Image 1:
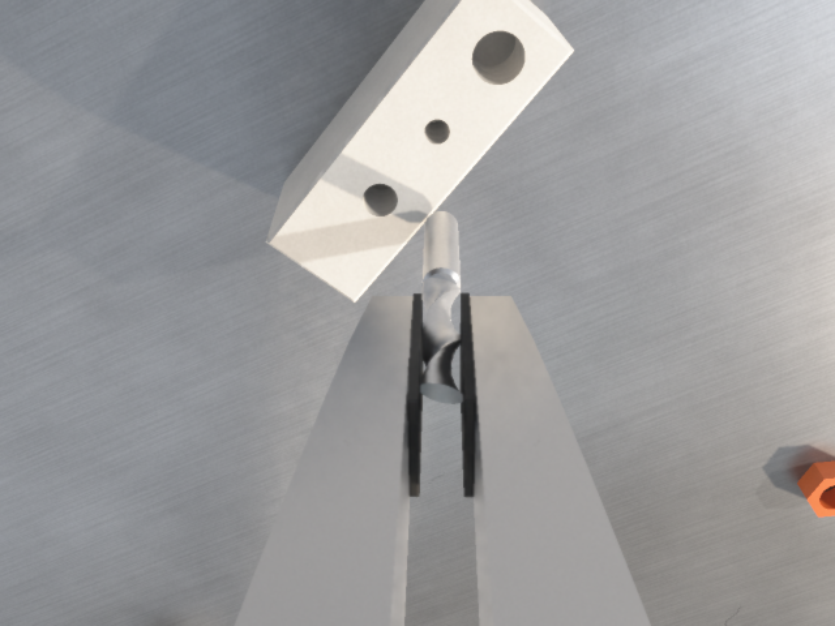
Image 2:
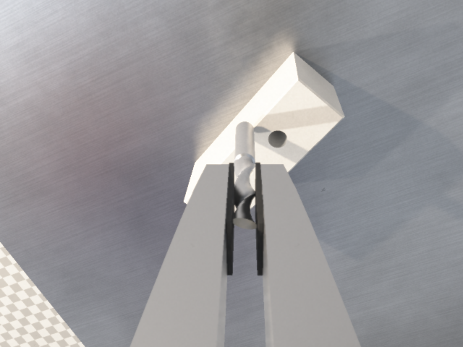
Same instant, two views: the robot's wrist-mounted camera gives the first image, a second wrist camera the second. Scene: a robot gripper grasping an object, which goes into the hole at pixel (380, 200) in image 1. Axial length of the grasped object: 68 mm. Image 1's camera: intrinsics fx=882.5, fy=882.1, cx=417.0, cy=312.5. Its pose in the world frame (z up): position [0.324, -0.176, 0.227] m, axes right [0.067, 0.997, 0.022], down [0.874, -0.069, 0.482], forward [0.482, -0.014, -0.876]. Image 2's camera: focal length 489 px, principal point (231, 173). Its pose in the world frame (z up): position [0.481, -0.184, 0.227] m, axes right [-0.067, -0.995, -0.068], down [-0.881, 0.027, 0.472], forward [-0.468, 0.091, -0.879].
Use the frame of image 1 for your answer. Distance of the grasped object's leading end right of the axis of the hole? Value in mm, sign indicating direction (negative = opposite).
+13.6

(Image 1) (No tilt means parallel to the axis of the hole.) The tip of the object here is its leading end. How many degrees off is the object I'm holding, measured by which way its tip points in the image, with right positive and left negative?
3°

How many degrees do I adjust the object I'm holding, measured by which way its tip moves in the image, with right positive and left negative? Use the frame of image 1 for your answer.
-3°

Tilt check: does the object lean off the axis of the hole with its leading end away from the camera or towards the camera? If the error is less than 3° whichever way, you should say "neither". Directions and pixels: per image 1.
neither

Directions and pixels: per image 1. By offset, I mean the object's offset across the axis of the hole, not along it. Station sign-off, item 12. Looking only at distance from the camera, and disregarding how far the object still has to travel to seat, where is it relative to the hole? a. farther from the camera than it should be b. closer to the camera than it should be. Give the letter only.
a

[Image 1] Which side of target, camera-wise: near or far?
Far.
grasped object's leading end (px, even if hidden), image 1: (441, 225)
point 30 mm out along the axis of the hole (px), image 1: (377, 257)
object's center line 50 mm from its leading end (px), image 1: (441, 336)
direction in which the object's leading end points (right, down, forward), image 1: [0.02, -0.48, 0.88]
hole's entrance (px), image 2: (277, 139)
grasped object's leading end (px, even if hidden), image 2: (244, 129)
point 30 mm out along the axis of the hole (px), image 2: (279, 173)
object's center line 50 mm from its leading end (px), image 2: (244, 191)
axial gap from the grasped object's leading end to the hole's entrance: 2.5 mm
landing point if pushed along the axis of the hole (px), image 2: (244, 126)
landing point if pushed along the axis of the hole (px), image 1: (440, 220)
